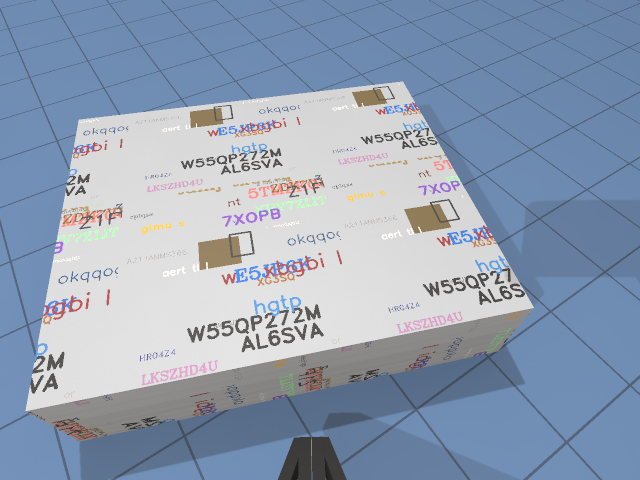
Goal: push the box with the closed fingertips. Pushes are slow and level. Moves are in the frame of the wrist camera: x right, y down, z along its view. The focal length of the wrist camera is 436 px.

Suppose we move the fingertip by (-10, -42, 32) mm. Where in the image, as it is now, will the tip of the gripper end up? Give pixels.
(282, 271)

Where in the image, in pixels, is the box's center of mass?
(272, 226)

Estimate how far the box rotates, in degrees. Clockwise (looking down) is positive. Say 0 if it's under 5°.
0

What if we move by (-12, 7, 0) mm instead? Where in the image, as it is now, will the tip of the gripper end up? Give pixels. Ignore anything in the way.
(266, 470)

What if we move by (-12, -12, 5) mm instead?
(268, 390)

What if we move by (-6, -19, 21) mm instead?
(294, 349)

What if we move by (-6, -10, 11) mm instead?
(292, 390)

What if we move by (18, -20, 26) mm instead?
(369, 343)
